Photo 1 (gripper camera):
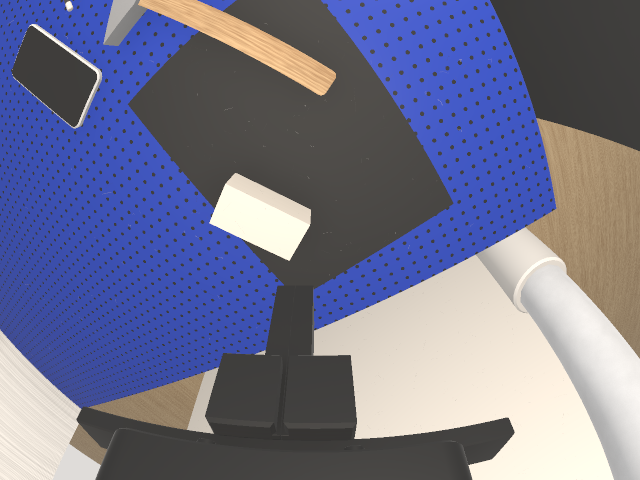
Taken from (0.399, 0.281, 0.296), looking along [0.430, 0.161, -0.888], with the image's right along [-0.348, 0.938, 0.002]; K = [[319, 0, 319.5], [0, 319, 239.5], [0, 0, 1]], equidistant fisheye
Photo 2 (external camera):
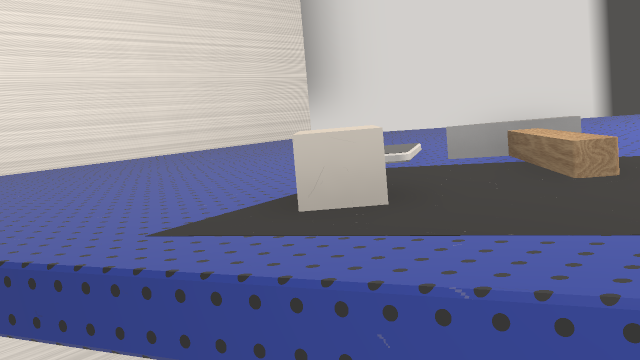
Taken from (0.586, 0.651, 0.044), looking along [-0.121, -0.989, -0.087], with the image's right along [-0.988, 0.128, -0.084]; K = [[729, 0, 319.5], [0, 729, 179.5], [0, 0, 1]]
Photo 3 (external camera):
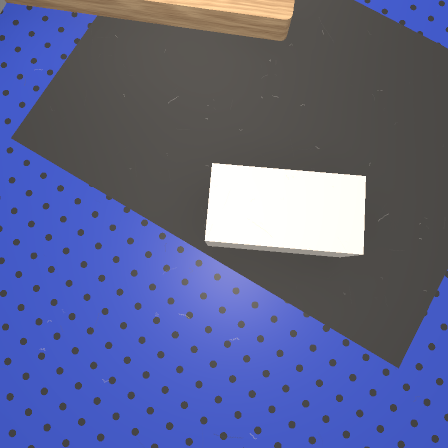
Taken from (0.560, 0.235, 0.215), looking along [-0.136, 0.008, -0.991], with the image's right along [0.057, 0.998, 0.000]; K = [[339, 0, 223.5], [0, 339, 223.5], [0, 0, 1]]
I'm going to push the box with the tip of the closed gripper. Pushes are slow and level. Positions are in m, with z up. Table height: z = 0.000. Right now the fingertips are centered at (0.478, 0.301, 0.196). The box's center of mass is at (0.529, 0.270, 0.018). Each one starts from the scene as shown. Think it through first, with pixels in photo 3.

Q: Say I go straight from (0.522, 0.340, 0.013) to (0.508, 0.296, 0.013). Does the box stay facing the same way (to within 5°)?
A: Center of mass: (280, 213)
Path: (392, 197) to (317, 180)
Looking along the push, its line passes 0.027 m right of the center of mass.
Pushing on the right turns it counterclockwise.
Answer: No

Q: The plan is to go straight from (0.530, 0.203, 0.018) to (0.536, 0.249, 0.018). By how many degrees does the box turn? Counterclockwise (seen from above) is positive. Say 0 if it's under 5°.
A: Center of mass: (280, 213)
Path: (166, 222) to (245, 228)
Looking along the push, its line passes 0.011 m right of the center of mass.
Pushing on the right turns it counterclockwise.
Answer: 15

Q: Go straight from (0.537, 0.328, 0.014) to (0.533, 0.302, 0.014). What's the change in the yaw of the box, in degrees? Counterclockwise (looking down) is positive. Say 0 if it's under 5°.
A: Center of mass: (280, 213)
Path: (376, 222) to (332, 219)
The line of the push goes through the center of mass.
That leaves almost no lever to turn it.
Answer: 0

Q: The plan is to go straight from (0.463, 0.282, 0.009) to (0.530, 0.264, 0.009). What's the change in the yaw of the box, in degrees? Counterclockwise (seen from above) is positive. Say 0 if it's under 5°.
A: Center of mass: (280, 213)
Path: (287, 114) to (268, 219)
Looking along the push, its line passes 0.005 m right of the center of mass.
Pushing on the right turns it counterclockwise.
Answer: 30

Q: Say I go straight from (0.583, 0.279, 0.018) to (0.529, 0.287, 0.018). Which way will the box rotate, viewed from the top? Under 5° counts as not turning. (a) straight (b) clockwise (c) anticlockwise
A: Center of mass: (280, 213)
Path: (302, 307) to (307, 212)
Looking along the push, its line passes 0.016 m right of the center of mass.
Pushing on the right turns it counterclockwise.
Answer: c
